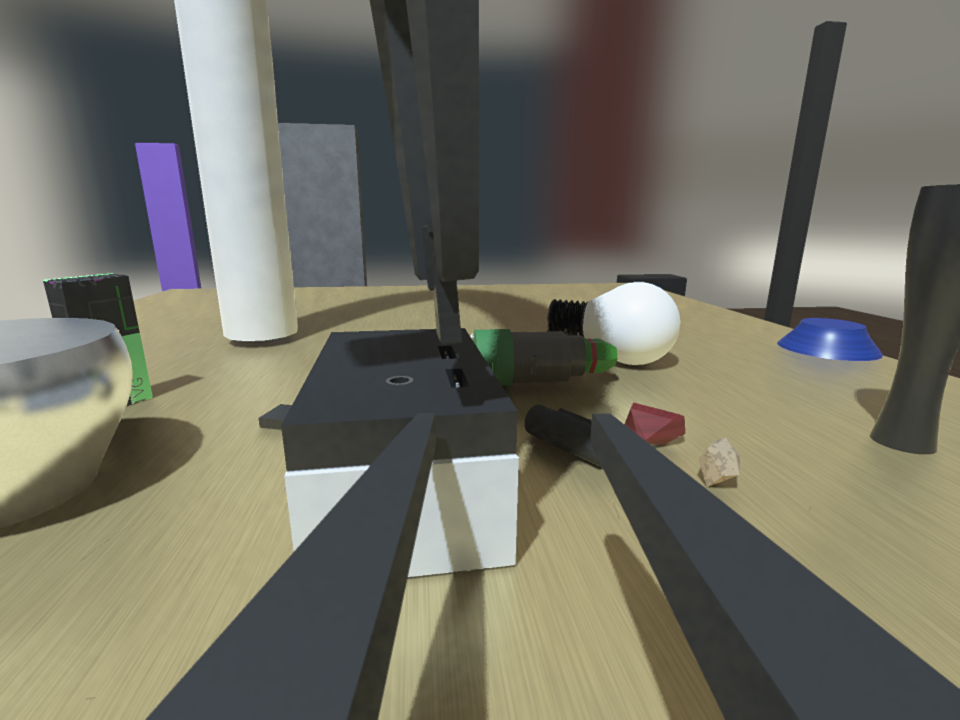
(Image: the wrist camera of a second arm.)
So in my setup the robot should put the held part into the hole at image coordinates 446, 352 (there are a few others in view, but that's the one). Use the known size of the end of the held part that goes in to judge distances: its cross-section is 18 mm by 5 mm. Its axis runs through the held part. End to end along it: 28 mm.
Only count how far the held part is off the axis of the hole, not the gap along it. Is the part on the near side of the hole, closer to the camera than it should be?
Yes
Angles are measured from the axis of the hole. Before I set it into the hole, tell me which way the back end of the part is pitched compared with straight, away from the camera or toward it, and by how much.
Away from the camera by 5.0°
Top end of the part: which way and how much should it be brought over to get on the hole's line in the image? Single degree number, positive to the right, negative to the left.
4.4°
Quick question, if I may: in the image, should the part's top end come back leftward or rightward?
It should come back 4.4° rightward.
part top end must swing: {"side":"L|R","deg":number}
{"side":"R","deg":4.4}
